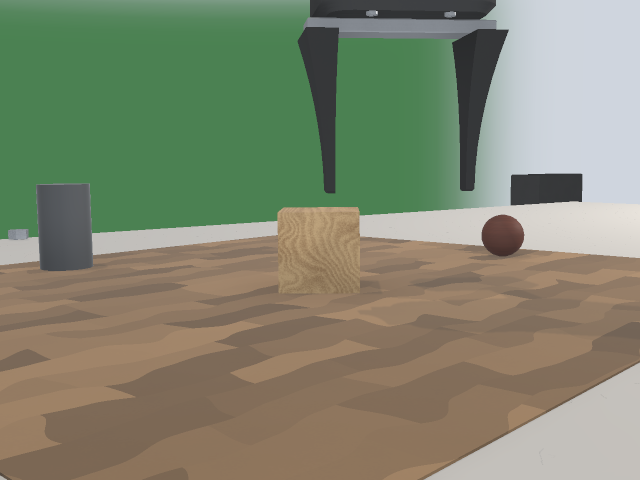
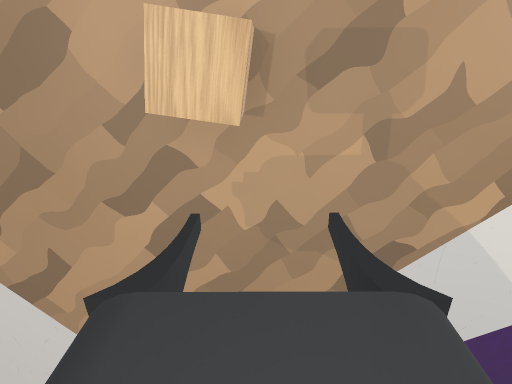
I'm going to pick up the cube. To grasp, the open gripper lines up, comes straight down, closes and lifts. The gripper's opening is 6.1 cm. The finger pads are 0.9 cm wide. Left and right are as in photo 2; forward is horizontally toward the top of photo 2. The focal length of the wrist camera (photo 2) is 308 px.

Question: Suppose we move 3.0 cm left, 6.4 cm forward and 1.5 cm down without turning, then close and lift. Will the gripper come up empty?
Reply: No

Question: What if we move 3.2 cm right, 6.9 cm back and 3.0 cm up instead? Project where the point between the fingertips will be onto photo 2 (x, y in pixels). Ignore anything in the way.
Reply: (329, 377)

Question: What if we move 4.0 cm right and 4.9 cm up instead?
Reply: (388, 295)

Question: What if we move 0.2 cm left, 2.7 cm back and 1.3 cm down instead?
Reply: (259, 252)

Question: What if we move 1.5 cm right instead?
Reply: (294, 220)

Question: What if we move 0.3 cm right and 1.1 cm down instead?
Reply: (269, 209)

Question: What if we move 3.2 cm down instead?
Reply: (263, 192)

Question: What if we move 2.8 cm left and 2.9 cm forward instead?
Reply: (200, 162)
